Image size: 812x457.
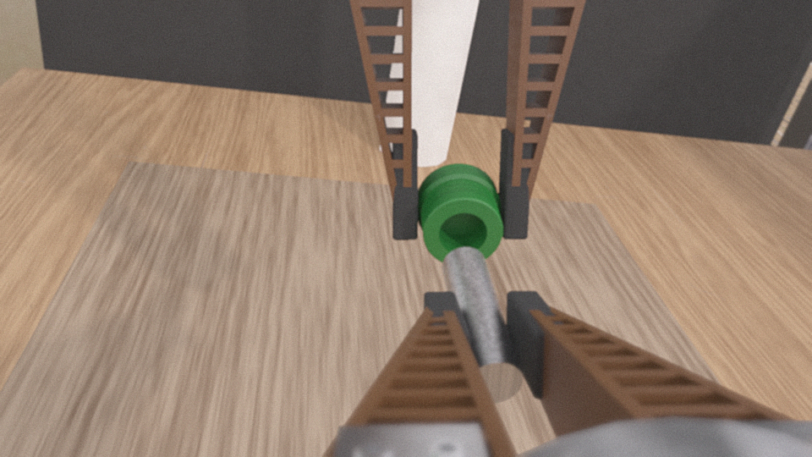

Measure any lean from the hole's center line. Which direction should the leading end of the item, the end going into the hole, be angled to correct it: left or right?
right
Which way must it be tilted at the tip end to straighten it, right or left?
right
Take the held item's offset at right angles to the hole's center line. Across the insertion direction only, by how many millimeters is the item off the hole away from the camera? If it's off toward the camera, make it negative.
+0.8 mm
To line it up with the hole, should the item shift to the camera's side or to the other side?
the camera's side
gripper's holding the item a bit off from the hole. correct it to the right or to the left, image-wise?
to the right
